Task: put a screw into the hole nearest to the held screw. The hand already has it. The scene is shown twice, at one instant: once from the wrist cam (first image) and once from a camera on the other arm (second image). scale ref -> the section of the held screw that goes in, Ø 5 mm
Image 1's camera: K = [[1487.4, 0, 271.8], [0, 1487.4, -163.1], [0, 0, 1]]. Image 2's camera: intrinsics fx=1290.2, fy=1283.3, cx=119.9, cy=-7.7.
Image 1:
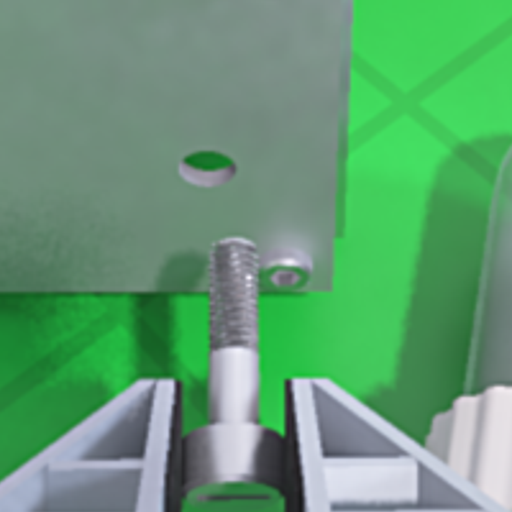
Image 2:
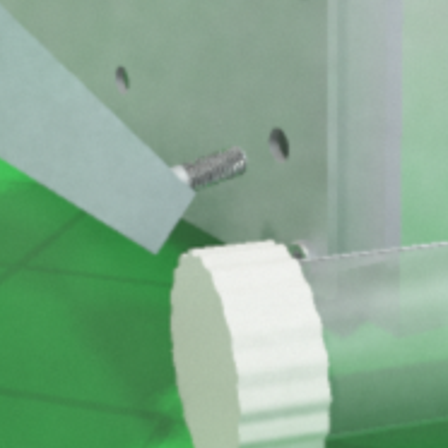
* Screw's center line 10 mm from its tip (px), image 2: [188, 177]
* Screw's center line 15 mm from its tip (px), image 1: [233, 398]
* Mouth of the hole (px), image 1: [207, 168]
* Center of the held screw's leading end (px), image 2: [239, 159]

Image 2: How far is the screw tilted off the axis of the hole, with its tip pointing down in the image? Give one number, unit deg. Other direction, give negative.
-8

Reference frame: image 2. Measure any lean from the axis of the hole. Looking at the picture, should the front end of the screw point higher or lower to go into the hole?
lower
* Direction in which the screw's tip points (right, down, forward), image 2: [0.87, -0.24, 0.44]
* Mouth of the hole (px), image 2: [278, 145]
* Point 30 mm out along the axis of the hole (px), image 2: [120, 173]
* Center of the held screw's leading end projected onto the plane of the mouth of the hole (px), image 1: [236, 169]

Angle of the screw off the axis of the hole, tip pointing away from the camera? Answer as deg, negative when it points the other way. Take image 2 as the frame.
-2
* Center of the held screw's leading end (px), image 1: [233, 248]
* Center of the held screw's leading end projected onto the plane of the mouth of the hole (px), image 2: [289, 150]

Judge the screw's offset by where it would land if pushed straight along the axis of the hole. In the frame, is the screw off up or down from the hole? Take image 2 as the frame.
down

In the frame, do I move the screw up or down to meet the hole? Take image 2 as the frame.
up
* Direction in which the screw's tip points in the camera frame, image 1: [-0.02, -0.75, 0.66]

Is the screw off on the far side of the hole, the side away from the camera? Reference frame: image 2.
No

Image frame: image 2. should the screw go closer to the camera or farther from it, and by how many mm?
farther from the camera, 2.8 mm

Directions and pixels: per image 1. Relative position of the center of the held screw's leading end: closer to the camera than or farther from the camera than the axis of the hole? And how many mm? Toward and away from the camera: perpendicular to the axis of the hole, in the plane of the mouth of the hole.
0.0 mm
